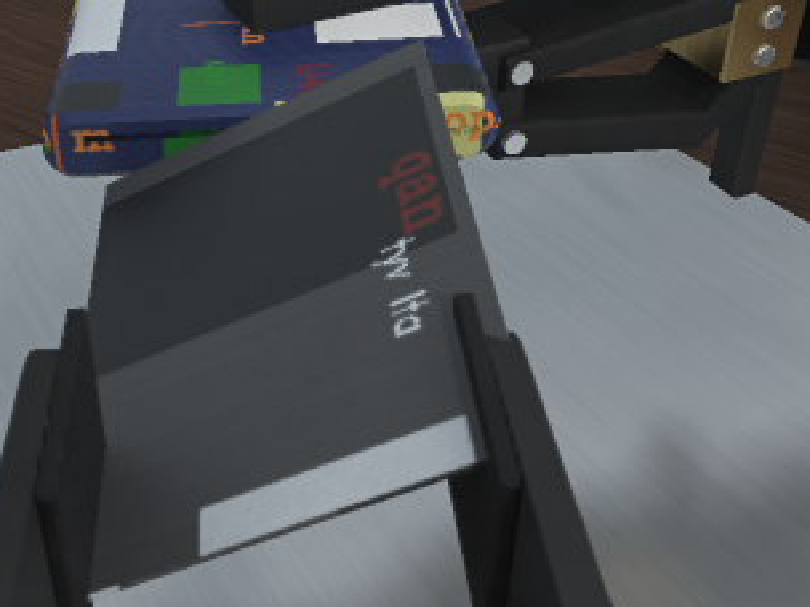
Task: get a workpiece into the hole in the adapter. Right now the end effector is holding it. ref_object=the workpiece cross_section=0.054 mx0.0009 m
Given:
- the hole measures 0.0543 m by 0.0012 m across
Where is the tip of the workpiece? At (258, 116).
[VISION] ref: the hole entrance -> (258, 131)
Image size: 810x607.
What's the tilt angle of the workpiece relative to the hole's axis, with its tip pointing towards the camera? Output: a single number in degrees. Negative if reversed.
0
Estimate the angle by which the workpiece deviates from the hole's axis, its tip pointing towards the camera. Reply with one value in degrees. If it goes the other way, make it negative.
0
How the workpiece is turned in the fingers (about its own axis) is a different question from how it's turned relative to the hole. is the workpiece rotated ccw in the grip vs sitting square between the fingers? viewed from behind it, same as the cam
yes
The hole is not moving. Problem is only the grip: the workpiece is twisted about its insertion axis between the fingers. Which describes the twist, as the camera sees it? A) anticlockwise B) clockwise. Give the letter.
A
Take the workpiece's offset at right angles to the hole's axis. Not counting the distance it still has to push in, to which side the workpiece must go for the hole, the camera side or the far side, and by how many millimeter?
To the far side, 2.8 mm.
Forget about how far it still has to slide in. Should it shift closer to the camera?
No
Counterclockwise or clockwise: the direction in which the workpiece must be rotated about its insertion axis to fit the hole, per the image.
clockwise
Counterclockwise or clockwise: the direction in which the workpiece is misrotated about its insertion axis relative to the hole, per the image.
counterclockwise
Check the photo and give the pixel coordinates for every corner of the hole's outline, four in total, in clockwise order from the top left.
(91, 135), (427, 119), (426, 126), (92, 142)
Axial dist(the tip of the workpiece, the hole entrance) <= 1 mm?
yes
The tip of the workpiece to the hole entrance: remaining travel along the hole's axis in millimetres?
0.5 mm
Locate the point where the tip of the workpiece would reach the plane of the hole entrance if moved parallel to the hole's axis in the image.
(258, 115)
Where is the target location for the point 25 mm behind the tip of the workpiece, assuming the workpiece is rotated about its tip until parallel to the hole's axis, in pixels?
(261, 203)
